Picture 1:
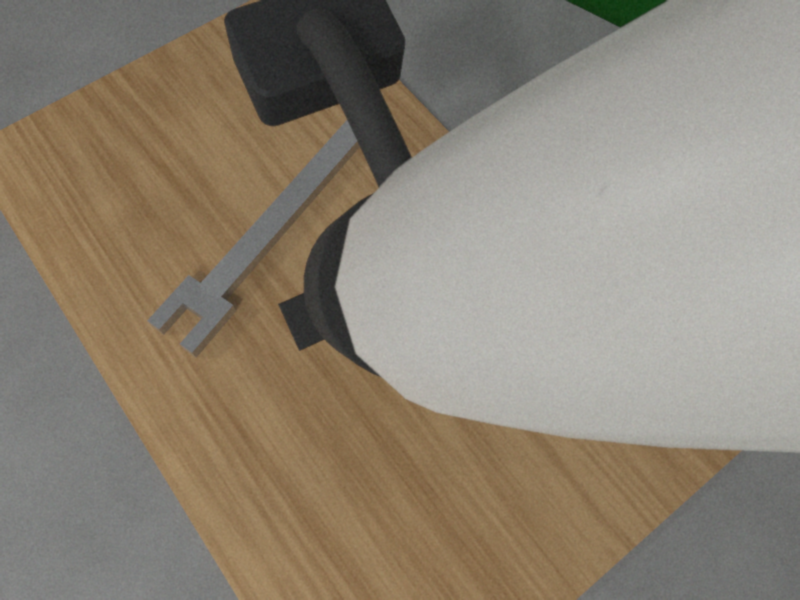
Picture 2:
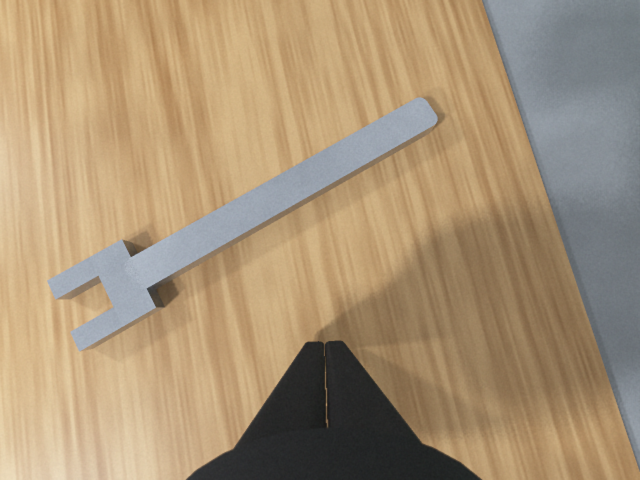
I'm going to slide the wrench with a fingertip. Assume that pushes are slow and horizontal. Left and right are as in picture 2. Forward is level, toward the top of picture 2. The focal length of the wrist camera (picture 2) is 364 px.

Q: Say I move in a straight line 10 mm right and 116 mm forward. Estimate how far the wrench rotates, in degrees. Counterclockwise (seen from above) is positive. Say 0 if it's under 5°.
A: 20

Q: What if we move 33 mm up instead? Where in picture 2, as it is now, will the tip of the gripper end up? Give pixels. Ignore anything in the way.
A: (325, 360)
